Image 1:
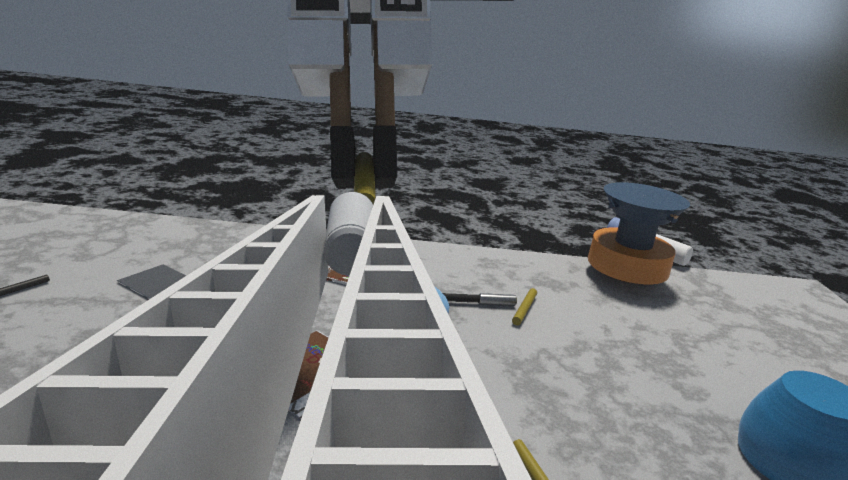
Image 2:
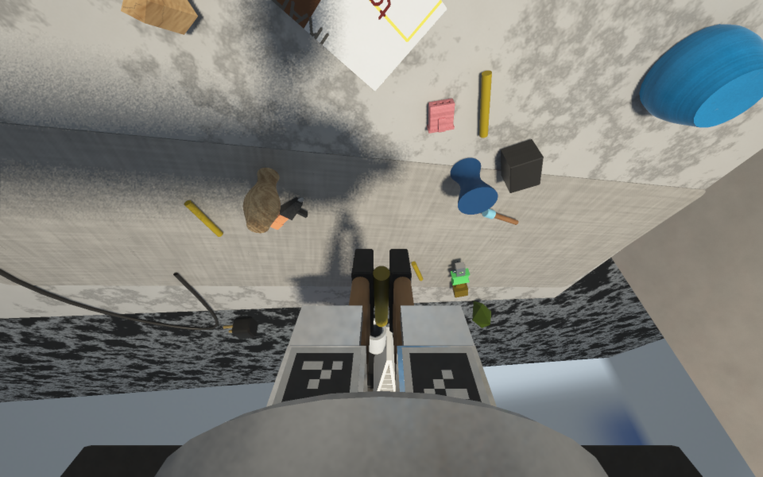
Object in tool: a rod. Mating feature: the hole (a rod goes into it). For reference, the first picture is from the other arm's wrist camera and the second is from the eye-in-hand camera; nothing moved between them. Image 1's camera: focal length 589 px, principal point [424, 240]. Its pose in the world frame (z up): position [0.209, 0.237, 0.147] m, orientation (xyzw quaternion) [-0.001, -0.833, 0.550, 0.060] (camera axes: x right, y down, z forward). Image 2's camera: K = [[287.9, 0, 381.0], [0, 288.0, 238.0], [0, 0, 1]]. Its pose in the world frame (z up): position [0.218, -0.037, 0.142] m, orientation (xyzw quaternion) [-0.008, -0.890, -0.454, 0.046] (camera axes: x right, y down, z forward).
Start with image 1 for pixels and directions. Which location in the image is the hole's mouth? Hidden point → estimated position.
[352, 213]
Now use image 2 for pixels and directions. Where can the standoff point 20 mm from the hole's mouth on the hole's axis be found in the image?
[374, 312]
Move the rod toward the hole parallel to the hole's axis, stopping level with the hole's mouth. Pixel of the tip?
[381, 327]
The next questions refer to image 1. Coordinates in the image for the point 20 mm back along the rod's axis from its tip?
[364, 181]
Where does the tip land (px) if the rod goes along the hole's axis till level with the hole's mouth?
[364, 215]
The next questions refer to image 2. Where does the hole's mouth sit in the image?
[375, 329]
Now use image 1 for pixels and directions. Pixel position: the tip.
[364, 203]
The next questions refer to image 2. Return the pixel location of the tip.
[381, 320]
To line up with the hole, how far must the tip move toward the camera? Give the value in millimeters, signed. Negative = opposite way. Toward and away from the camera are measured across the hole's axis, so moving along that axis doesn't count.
+0.6
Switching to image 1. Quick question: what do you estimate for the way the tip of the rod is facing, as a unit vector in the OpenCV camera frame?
[0.09, 0.38, -0.92]
